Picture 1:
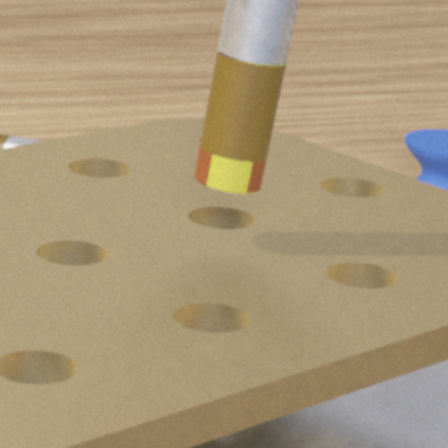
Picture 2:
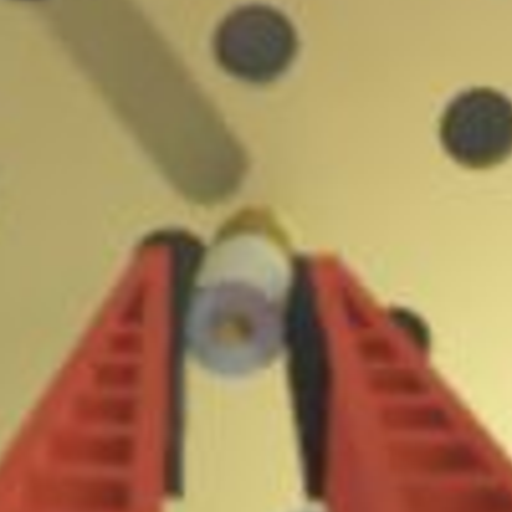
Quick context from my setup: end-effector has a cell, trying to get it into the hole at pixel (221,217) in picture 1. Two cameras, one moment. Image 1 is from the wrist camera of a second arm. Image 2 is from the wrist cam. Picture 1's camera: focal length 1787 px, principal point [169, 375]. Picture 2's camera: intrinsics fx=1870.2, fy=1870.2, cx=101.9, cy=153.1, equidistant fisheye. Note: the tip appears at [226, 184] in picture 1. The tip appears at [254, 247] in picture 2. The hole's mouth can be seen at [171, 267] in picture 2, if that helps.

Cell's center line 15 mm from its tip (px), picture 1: [245, 89]
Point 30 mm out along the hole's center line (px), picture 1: [235, 33]
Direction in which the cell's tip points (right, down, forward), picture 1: [-0.18, 0.91, 0.36]
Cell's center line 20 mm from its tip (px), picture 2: [246, 281]
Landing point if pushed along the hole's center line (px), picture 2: [252, 227]
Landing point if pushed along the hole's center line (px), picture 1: [222, 242]
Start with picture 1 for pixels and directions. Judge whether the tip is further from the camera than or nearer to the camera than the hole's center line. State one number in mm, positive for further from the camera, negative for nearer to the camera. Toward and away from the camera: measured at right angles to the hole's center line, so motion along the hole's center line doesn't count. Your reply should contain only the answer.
-11.7
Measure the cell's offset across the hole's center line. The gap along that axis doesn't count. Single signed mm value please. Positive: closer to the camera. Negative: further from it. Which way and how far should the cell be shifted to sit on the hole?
-11.7
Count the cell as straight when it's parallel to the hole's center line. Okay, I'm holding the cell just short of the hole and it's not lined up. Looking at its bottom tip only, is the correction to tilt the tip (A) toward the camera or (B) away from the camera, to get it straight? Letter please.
B
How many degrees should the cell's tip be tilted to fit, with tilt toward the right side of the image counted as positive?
7°
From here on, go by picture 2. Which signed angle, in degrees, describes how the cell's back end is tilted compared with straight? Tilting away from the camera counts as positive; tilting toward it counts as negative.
-5°
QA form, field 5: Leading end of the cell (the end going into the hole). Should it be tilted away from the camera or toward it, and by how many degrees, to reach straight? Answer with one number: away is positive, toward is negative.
-5°
